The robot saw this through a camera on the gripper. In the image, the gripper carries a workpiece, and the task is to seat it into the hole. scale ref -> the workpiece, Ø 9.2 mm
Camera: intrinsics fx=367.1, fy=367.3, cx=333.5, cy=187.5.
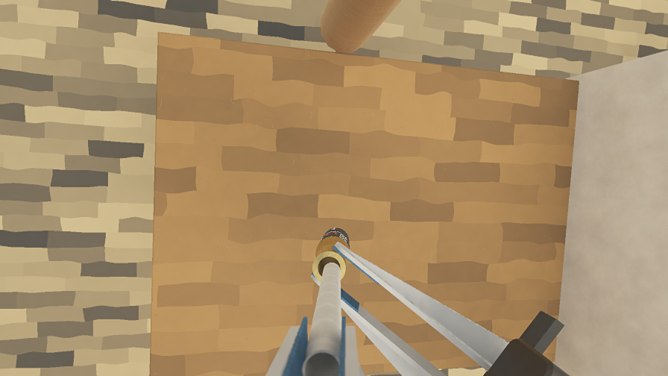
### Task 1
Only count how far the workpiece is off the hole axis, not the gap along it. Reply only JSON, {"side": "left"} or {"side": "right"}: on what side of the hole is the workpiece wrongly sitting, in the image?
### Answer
{"side": "right"}
